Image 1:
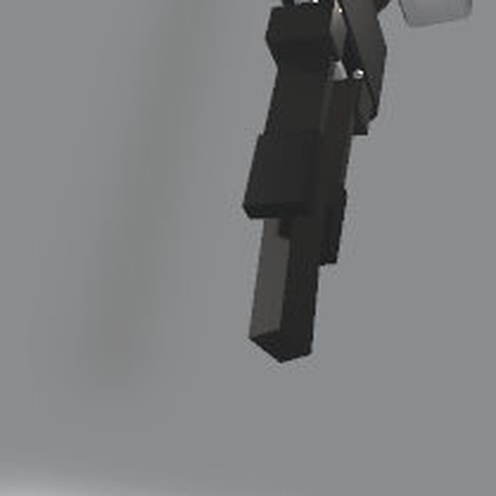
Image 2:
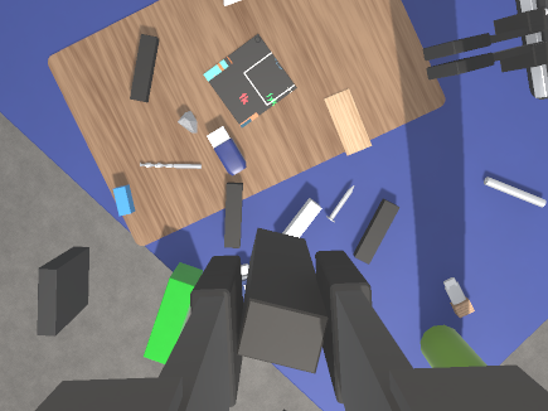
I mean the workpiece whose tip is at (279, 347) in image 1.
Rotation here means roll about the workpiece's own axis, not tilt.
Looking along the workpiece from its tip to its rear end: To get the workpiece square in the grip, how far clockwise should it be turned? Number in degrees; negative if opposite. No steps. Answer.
+16
